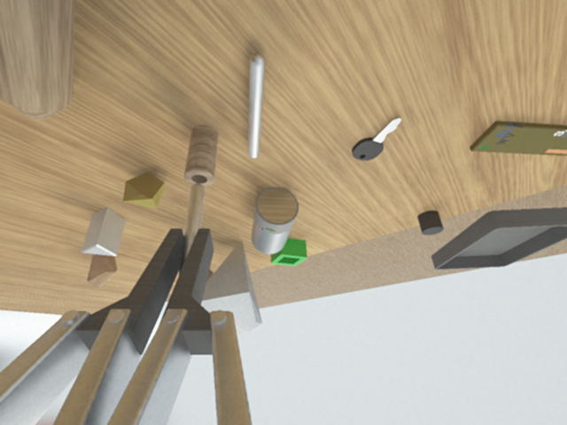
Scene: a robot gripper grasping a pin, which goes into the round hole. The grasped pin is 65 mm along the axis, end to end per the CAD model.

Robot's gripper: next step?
It's lined up and straight, so guide it straight in.
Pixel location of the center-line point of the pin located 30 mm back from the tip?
(191, 236)
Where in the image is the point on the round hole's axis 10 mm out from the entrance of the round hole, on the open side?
(197, 195)
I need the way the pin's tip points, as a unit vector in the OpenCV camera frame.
[-0.04, -0.88, 0.46]
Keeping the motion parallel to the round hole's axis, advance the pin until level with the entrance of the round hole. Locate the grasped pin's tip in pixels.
(199, 179)
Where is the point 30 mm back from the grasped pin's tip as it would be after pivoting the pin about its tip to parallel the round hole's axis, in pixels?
(191, 236)
